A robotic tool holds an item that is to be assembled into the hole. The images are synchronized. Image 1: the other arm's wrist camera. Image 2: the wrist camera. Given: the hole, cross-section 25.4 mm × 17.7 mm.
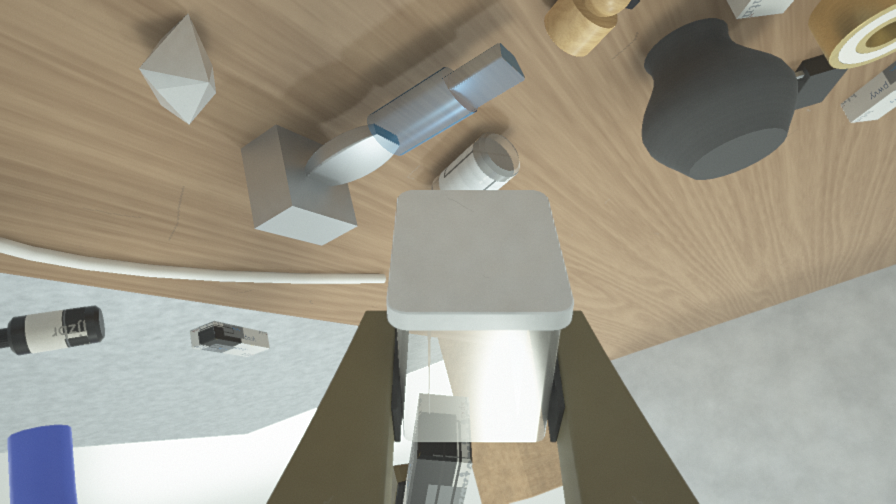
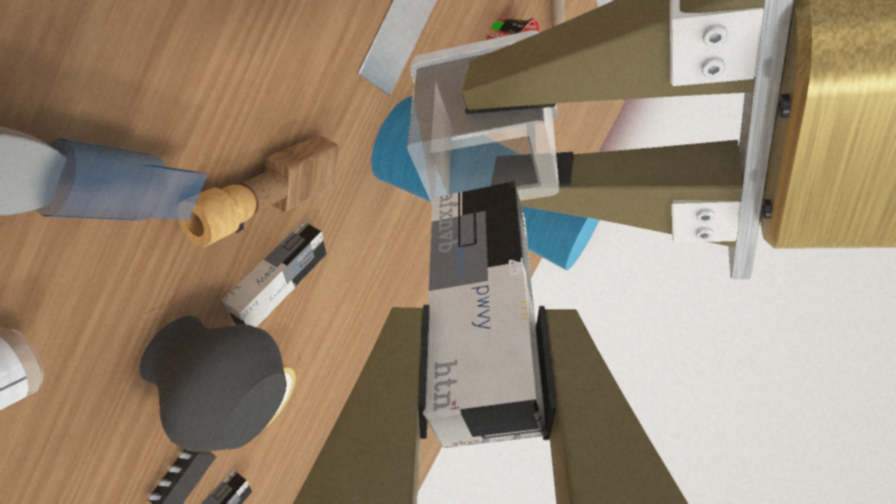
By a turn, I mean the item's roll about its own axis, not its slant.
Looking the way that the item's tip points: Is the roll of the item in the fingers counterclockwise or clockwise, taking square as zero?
counterclockwise
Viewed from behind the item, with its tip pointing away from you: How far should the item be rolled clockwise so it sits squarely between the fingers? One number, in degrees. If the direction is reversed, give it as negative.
15
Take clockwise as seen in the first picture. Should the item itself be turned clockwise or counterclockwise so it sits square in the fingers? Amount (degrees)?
15 degrees counterclockwise
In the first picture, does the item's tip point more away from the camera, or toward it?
toward
